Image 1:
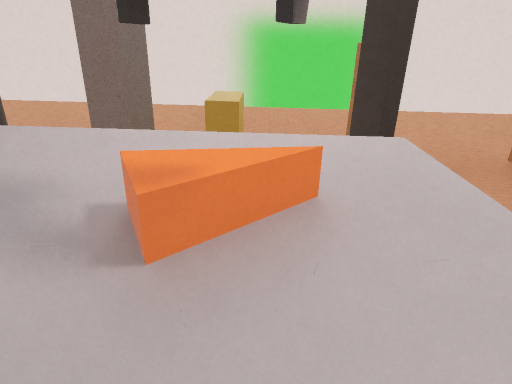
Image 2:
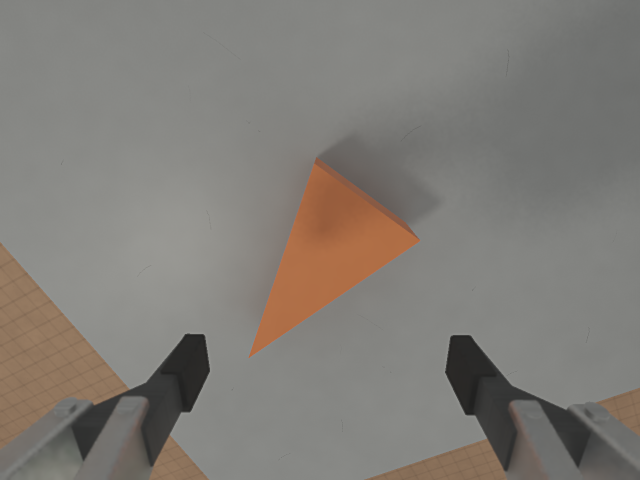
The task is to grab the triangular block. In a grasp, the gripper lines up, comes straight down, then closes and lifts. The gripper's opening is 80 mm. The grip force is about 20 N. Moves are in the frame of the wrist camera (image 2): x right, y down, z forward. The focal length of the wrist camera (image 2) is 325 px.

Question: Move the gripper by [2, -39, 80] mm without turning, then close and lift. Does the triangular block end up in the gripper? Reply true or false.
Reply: false

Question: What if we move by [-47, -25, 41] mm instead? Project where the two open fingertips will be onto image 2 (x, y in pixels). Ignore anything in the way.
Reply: [138, 269] and [310, 269]

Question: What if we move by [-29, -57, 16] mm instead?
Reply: [147, 192] and [354, 191]

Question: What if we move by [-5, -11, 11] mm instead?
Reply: [204, 313] and [421, 314]
